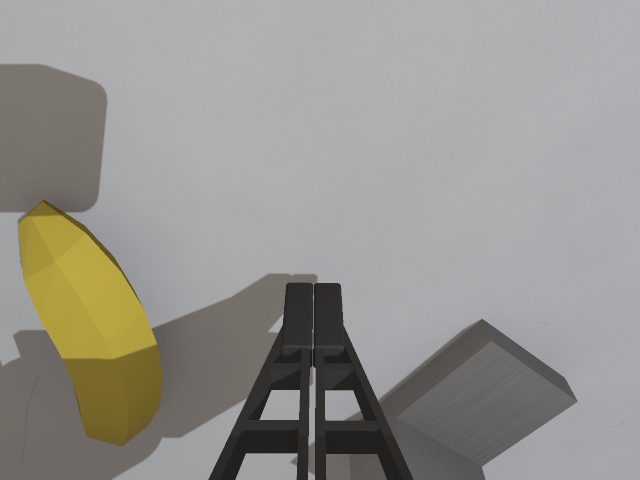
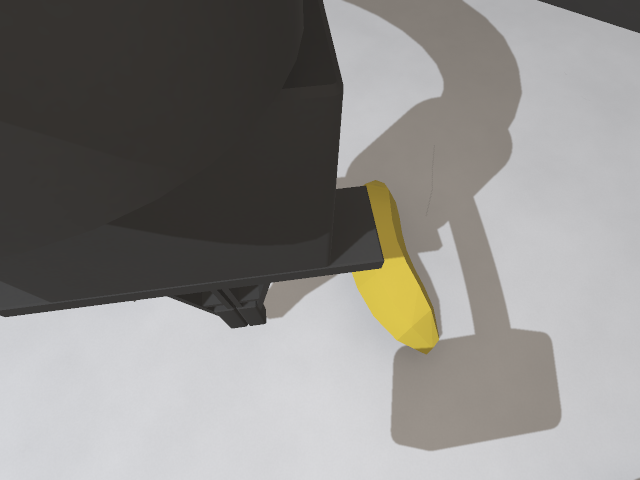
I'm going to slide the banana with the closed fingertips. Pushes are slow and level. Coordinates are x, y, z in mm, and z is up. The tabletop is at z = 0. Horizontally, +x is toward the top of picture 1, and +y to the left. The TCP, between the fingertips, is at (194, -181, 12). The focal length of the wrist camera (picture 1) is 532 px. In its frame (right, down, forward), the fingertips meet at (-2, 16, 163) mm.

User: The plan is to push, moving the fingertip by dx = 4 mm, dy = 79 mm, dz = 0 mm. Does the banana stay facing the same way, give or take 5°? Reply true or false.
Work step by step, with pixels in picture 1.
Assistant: The push goes from (313, 292) to (50, 282).
In picture 1, it goes mostly left.
The center of mass is at (102, 346).
The push's line passes above the center of mass.
Pushing left, above the center of mass, turns it counterclockwise.
Answer: false

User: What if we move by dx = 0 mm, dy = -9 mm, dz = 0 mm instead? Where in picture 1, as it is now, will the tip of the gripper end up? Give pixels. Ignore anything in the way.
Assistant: (344, 292)

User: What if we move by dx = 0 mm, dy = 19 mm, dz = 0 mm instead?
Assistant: (252, 292)

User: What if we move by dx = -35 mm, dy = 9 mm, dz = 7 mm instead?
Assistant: (285, 391)

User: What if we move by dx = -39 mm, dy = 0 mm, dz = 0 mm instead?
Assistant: (314, 385)

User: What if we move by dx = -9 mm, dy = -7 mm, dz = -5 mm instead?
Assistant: (335, 305)
